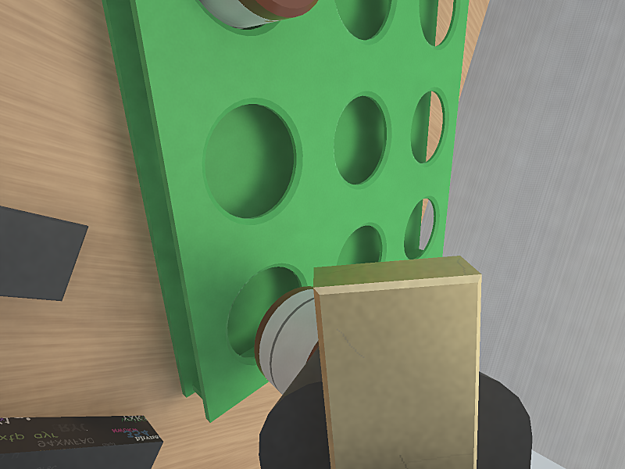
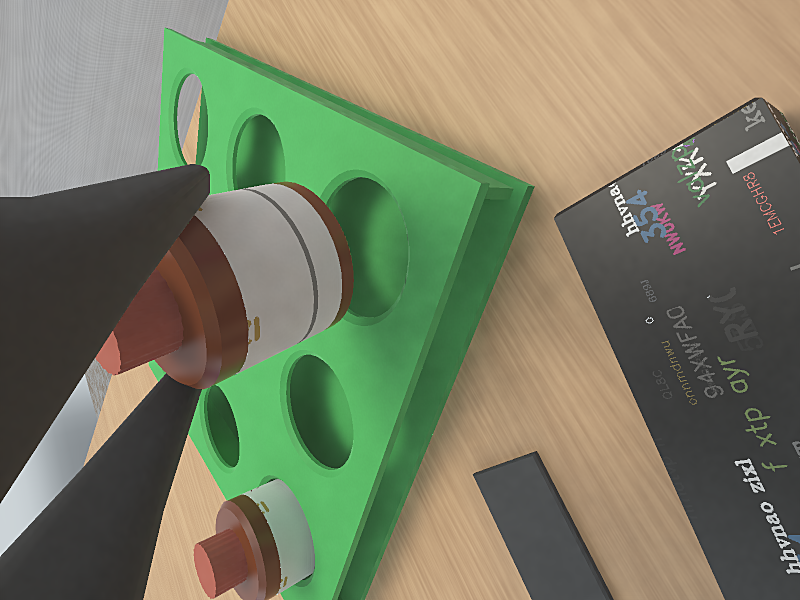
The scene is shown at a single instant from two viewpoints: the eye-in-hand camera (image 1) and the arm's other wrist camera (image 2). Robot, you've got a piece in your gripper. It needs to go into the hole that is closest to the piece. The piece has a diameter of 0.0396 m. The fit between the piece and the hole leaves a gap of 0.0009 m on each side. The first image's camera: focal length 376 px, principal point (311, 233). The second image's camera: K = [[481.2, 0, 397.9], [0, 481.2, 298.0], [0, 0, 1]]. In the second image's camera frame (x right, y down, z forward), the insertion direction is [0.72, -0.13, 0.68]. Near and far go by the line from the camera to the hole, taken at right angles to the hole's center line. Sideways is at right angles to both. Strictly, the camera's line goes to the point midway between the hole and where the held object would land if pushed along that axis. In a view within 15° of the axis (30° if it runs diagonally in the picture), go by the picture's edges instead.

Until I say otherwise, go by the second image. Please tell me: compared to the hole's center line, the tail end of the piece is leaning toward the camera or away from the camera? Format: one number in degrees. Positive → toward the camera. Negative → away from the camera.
5
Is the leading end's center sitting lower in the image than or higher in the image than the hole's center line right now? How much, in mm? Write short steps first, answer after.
Leading end at (304, 256), hole at (354, 249)
Gap along the axis ≈ 18.2 mm
Pushed straight in, it lands at (358, 252)
Its miss has a component of 2.9 px down in the image
Scale that way ≈ 3.45 px/mm
Offset = 2.9 / 3.45 = 0.8 mm
Answer: lower, 0.8 mm
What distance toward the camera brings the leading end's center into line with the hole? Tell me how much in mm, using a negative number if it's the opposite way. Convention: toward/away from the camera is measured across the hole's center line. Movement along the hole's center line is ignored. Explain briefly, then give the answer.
The second image: leading end at (304, 256), hole at (354, 249)
The first image: leading end at (297, 334), hole at (271, 314)
Let g be the gap along the axis, d the offset away from the second image's camera, and s the offset downward in the second image
s ≈ 0.8 mm
In the second image it looks 13.3 mm out along the axis: 0.78 g + 0.62 d = 13.3
In the first image it looks 1.3 mm across the axis (down is positive): -0.97 d - 0.24 s = 1.3
Solving: g = 18.3 mm, d = -1.5 mm
Answer: -1.5
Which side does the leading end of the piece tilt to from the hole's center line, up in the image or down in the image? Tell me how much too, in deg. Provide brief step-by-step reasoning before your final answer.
Leading end at (304, 256)
30 mm back along its center line: (200, 291)
If it were straight, that would be at (189, 265)
The difference has a component of 26.6 px down in the image
At about 4.53 px/mm, that's 26.6 / 4.53 = 5.9 mm
Its tail end leans asin(5.9 / 30) = 11° that way, so its leading end points up in the image
Answer: up, 11°
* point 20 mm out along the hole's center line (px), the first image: (304, 333)
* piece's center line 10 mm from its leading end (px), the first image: (312, 344)
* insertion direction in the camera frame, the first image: [-0.72, -0.23, 0.66]
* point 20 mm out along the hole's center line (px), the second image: (295, 253)
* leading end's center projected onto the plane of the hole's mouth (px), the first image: (267, 316)
